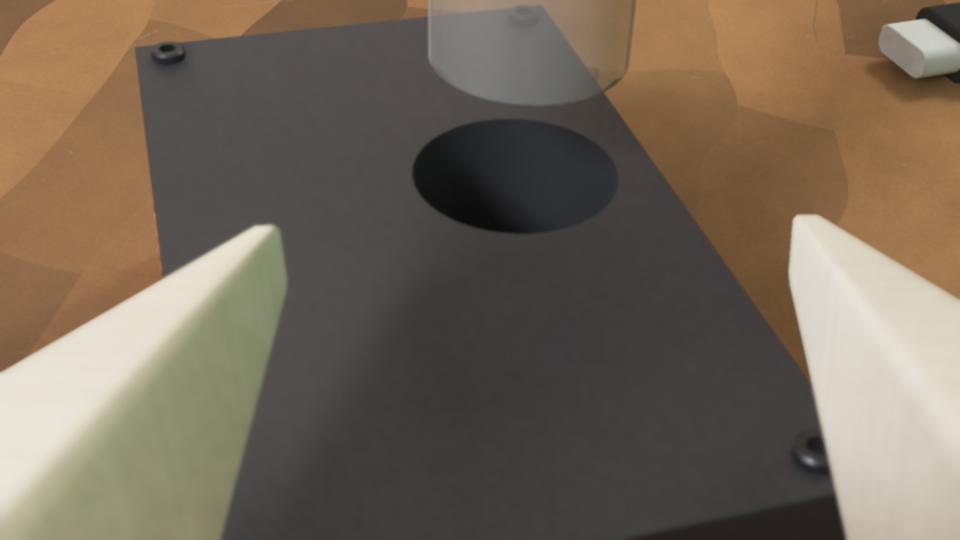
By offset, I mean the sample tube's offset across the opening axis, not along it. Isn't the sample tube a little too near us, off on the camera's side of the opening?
Yes
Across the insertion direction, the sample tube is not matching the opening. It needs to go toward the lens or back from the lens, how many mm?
Back from the lens, 0.9 mm.
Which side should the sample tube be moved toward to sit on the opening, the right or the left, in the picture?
left
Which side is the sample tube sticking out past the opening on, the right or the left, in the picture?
right
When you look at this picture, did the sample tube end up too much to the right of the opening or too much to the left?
right
